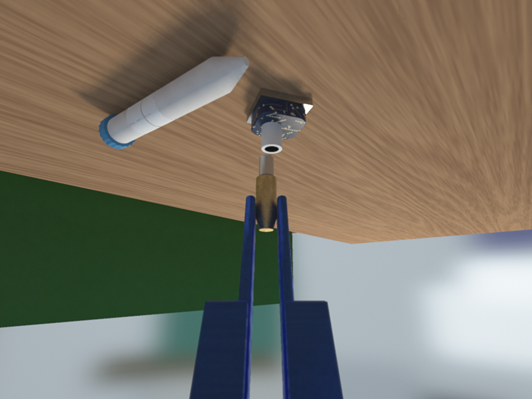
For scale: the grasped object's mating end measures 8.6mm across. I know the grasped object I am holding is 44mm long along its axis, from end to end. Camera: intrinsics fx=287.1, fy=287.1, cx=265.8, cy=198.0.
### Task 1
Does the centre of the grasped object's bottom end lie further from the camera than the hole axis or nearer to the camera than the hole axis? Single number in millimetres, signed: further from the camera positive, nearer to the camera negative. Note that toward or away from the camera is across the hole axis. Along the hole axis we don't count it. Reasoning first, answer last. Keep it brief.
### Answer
Tip at [266, 156], hole at [271, 149]
Gap along the axis ≈ 8.1 mm
Pushed straight in, it lands at [266, 143]
Its miss has a component of 5.2 px nearer to the camera
Scale that way ≈ 0.74 px/mm
Offset = 5.2 / 0.74 = 7.0 mm
So: -7.0
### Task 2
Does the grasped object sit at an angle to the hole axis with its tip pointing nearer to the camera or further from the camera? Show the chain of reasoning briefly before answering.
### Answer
If it were straight, the grasped object would be seen about 66° from end-on
It's seen about 63° from end-on
Its back end leans 66 - 63 = 3° nearer to the camera, so its tip points further from the camera
So: Further
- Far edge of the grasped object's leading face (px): [266, 158]
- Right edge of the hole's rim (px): [278, 149]
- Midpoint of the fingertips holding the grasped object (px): [266, 207]
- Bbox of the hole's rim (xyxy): [264, 145, 278, 152]
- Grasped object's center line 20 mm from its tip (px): [266, 188]
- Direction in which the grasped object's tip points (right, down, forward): [0.00, -0.95, 0.32]
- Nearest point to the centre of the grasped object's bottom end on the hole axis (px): [271, 161]
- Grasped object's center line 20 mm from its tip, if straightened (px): [266, 189]
